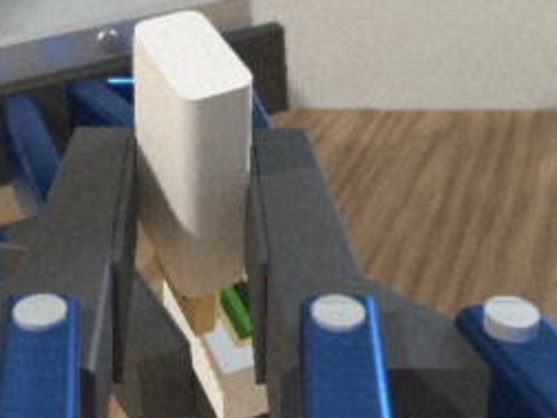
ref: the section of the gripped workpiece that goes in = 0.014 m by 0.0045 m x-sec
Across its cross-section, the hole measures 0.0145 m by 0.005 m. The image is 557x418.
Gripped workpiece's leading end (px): [189, 294]
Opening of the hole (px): [235, 297]
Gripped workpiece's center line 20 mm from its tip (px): [190, 183]
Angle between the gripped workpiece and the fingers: 75°
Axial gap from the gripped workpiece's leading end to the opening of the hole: 4.5 mm
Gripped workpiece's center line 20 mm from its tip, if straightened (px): [188, 176]
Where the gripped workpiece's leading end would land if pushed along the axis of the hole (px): [189, 318]
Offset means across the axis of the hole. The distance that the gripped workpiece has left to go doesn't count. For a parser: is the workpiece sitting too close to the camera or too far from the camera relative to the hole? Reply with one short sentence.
It is too close to the camera.
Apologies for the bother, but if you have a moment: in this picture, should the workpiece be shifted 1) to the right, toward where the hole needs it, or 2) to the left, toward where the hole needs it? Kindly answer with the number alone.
1
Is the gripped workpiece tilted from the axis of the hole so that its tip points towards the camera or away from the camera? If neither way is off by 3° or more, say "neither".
Away
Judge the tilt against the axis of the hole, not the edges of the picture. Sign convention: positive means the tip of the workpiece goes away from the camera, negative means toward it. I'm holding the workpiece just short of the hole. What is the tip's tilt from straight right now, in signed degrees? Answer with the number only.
4
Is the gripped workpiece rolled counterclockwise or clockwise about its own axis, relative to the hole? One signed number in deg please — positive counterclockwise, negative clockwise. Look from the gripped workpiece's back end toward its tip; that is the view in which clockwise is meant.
2
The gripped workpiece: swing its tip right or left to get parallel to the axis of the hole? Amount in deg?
1° right
